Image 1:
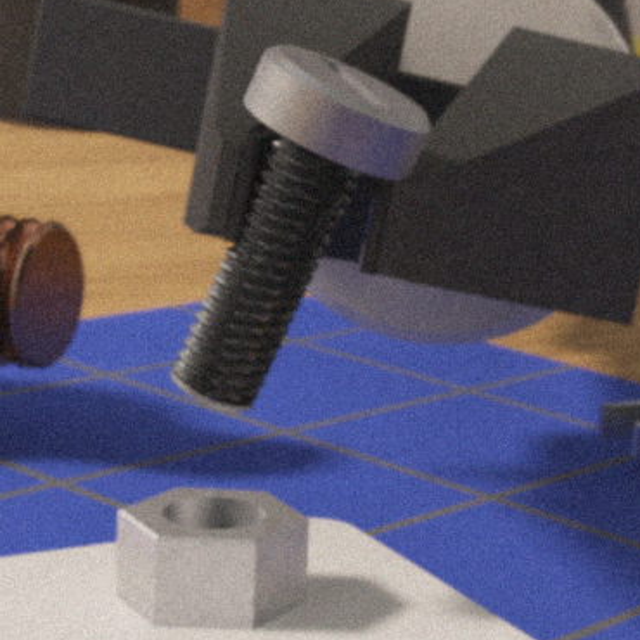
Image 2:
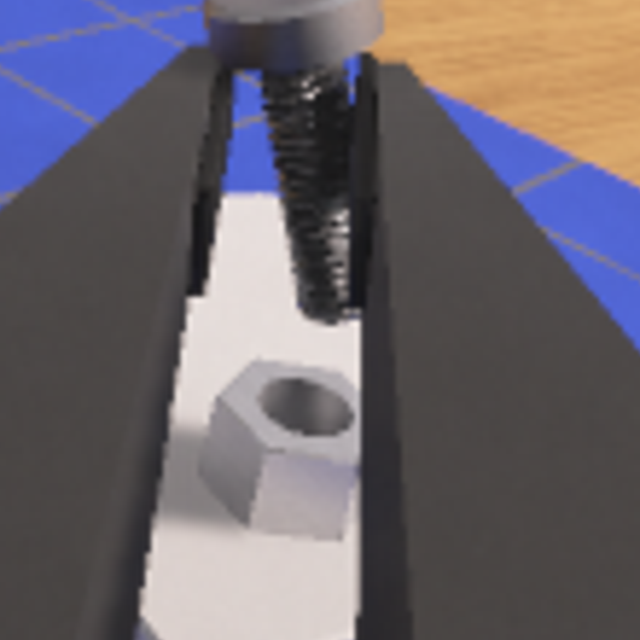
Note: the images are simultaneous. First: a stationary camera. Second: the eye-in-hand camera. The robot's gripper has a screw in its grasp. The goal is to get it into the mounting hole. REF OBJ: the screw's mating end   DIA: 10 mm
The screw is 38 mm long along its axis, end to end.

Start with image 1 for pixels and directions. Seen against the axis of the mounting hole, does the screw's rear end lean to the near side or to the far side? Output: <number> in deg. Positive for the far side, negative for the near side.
-5
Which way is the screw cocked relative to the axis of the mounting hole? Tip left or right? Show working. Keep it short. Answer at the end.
Tip at (210, 391)
30 mm back along its center line: (322, 148)
If it were straight, that would be at (218, 119)
The difference has a component of 104.9 px right
At about 9.61 px/mm, that's 104.9 / 9.61 = 10.9 mm
Its rear end leans asin(10.9 / 30) = 21° that way, so its tip points left
Final answer: left
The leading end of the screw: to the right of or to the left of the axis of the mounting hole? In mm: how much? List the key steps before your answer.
Tip at (210, 391), mounting hole at (214, 512)
Gap along the axis ≈ 13.7 mm
Pushed straight in, it lands at (207, 510)
Its miss has a component of 6.7 px left
Scale that way ≈ 9.22 px/mm
Offset = 6.7 / 9.22 = 0.7 mm
Final answer: left, 0.7 mm
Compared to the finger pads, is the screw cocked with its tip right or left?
left
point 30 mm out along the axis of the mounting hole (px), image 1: (221, 248)
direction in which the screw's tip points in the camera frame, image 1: [-0.45, 0.86, 0.23]
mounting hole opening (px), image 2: (305, 406)
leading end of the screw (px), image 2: (341, 303)
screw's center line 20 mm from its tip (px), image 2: (313, 137)
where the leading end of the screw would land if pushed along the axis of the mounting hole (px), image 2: (313, 411)
